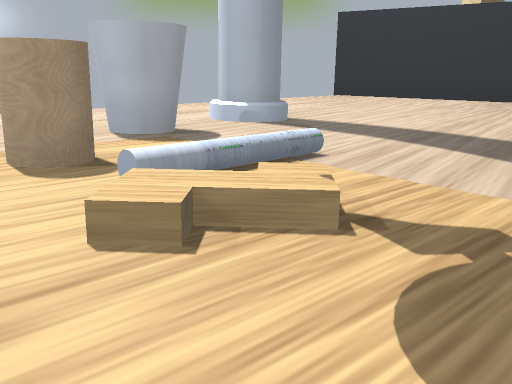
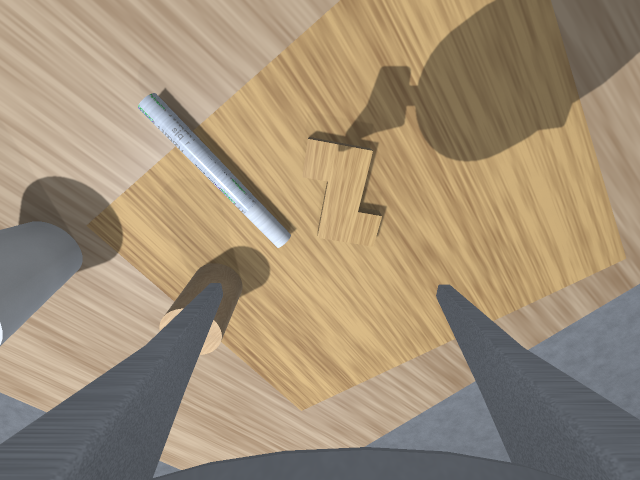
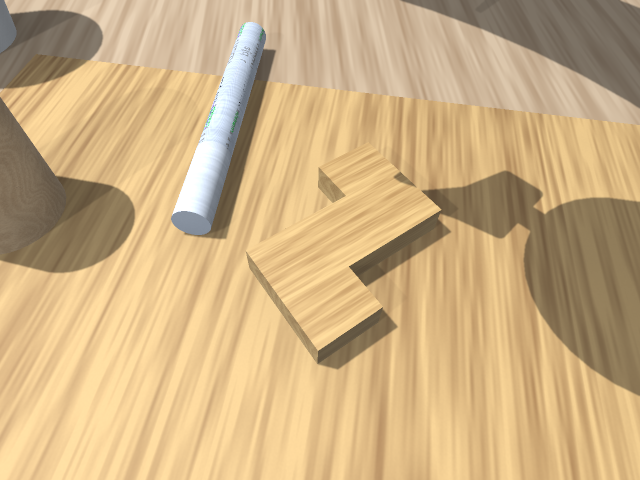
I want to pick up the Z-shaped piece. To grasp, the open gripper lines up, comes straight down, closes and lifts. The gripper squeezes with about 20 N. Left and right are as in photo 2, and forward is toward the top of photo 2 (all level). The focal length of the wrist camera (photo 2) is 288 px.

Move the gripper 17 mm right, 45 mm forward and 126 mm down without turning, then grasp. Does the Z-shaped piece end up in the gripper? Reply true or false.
false
